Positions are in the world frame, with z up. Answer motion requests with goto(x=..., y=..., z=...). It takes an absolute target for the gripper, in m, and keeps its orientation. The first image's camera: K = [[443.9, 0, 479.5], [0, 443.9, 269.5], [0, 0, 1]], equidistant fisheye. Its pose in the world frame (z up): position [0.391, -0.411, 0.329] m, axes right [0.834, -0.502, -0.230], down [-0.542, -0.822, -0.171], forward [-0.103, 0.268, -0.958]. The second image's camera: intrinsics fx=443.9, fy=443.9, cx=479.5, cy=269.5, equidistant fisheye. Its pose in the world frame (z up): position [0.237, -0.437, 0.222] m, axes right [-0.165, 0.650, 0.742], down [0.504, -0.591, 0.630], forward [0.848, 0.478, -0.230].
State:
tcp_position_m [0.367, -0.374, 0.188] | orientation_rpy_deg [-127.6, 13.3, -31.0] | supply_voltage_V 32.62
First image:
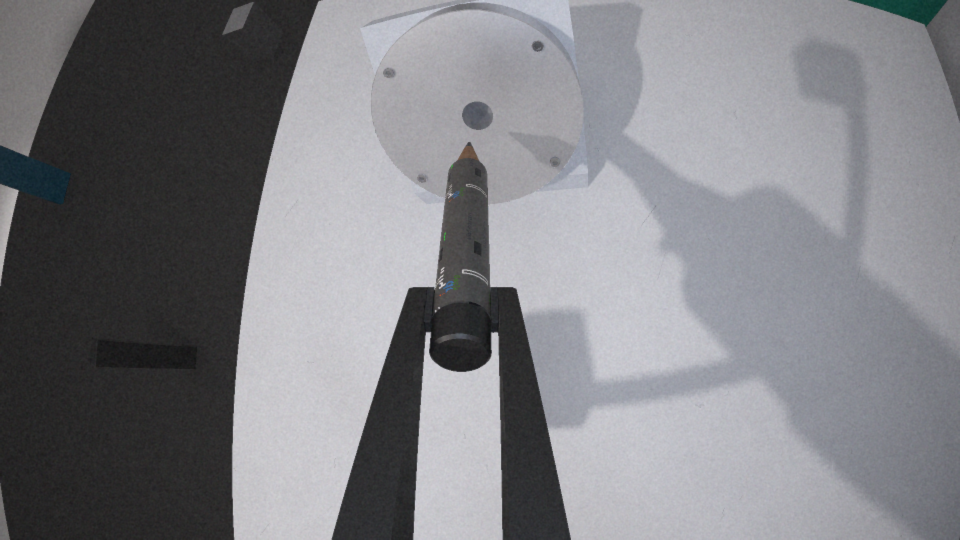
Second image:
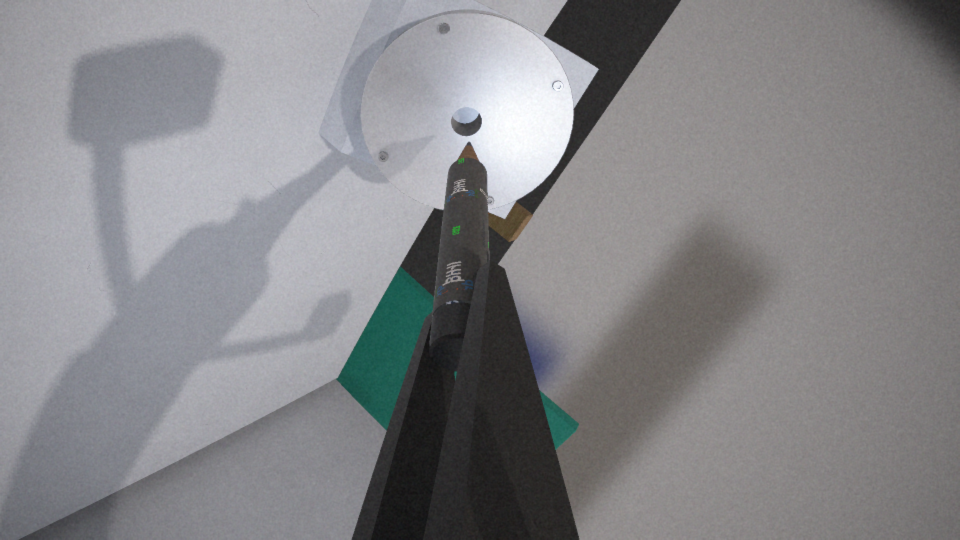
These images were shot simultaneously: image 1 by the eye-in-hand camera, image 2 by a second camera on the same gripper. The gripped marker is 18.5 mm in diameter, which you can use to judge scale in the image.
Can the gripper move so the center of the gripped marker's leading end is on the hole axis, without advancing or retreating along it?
goto(x=0.367, y=-0.374, z=0.188)
